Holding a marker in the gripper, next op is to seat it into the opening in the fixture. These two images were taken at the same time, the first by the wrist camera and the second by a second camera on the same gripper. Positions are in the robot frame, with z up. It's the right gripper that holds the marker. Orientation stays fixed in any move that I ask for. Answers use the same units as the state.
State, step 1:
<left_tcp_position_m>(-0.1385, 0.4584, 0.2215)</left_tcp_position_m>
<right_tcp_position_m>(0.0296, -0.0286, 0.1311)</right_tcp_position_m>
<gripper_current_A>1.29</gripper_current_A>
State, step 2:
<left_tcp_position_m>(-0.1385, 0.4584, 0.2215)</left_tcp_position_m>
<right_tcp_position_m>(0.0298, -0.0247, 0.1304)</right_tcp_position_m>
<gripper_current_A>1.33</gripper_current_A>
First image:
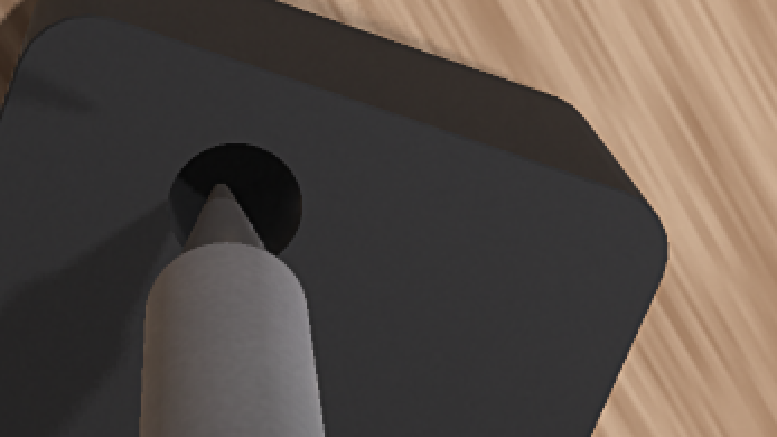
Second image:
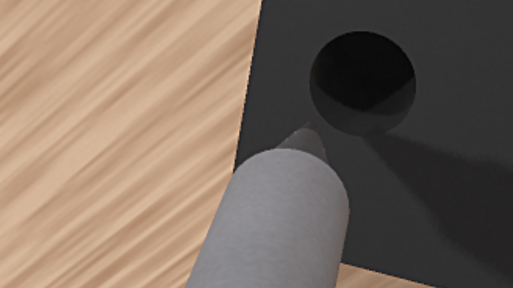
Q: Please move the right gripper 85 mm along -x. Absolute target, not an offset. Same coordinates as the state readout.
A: (-0.0552, -0.0247, 0.1304)
